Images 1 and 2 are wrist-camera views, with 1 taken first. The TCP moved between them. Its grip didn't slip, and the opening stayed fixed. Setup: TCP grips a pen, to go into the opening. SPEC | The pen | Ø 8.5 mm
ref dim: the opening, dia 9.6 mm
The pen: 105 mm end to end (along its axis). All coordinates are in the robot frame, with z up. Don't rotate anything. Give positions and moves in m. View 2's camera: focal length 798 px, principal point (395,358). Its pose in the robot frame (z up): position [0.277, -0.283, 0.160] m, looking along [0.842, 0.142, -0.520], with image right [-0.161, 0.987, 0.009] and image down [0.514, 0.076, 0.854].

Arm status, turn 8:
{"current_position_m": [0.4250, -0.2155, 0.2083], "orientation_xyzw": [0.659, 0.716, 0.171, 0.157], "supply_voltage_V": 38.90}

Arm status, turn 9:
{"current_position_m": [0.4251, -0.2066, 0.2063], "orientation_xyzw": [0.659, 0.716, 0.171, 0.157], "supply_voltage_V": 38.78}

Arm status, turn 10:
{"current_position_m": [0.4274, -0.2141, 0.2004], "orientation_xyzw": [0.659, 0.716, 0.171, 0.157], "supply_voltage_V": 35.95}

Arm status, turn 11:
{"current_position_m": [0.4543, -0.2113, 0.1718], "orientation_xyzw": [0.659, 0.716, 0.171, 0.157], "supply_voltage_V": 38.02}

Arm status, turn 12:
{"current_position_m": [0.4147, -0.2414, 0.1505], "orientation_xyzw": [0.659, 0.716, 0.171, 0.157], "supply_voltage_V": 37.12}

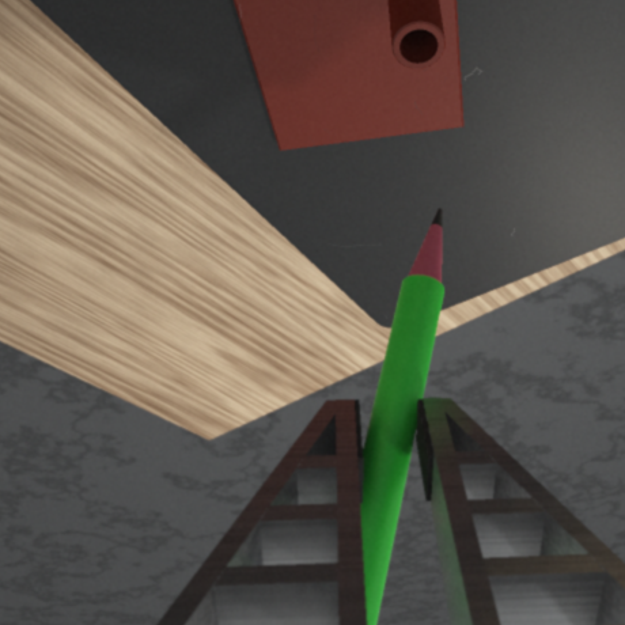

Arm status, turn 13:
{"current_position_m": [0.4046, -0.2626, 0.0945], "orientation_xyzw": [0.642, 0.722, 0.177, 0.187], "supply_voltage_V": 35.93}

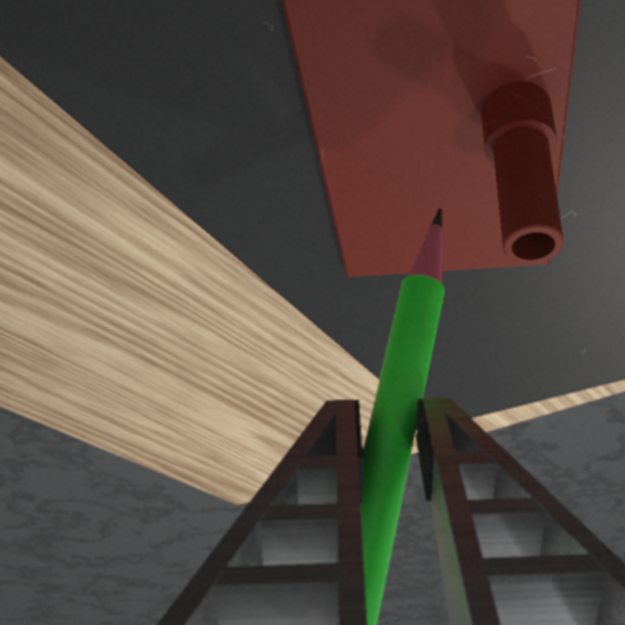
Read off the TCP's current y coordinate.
-0.2626 m
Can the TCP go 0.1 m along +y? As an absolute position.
[0.4046, -0.1626, 0.0945]
